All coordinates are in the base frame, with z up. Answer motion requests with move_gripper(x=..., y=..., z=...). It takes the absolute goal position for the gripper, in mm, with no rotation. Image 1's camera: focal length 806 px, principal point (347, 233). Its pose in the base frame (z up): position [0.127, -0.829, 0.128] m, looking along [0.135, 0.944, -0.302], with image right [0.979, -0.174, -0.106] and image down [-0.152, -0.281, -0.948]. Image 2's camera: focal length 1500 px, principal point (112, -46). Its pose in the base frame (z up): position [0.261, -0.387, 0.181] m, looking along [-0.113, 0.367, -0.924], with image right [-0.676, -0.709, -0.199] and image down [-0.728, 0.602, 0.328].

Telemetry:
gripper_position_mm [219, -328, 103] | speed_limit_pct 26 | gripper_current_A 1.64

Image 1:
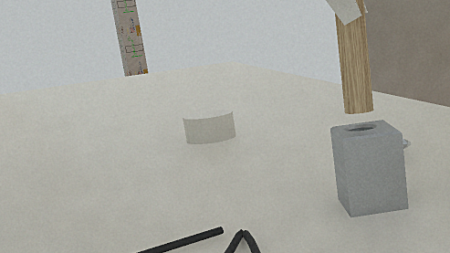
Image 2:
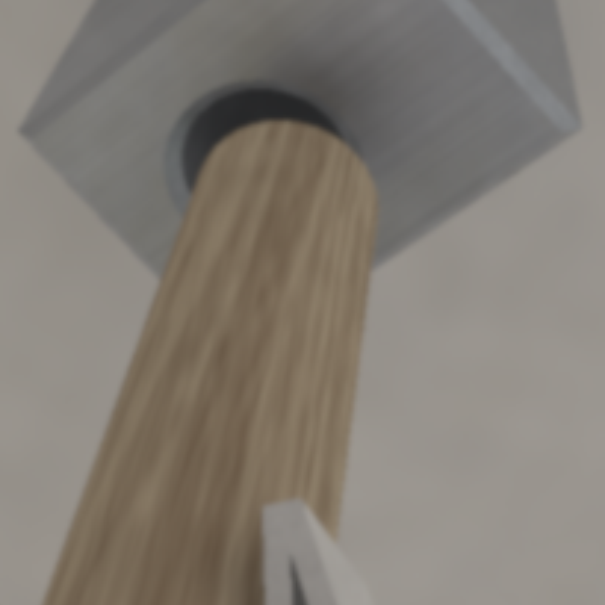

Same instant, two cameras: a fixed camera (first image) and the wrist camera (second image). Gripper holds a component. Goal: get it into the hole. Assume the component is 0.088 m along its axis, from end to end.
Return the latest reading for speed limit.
26%
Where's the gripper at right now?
[219, -328, 103]
